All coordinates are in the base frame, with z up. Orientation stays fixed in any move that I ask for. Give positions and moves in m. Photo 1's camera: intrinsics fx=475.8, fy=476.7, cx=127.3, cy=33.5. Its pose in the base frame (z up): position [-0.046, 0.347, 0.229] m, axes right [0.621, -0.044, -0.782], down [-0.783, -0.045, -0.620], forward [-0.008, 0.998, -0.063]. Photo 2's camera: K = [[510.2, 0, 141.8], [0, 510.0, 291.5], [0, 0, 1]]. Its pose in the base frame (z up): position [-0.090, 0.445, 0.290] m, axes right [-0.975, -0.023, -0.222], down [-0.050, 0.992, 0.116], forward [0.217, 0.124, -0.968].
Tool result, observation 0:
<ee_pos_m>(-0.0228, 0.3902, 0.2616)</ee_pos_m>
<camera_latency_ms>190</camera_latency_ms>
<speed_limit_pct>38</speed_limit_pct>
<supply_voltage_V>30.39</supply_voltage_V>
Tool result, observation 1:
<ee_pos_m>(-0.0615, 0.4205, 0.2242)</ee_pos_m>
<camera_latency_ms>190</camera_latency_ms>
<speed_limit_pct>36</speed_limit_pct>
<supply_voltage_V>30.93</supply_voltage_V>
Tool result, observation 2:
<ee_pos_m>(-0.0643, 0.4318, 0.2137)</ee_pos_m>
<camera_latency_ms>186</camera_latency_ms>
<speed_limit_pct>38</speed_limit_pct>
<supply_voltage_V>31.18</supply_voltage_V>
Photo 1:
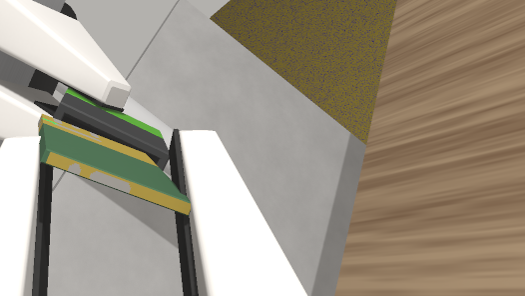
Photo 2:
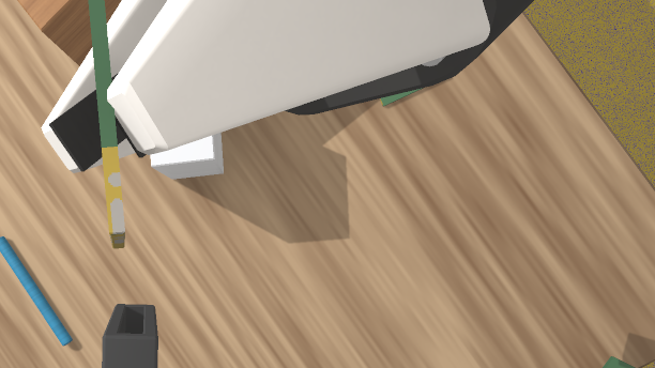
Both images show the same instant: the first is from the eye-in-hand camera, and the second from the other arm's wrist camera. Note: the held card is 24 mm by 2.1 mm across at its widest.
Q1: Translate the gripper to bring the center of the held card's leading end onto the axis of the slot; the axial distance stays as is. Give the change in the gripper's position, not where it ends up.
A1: (-0.0013, 0.0000, -0.0056)

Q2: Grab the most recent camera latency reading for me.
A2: 186 ms

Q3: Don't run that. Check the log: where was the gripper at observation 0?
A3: (-0.0228, 0.3902, 0.2616)
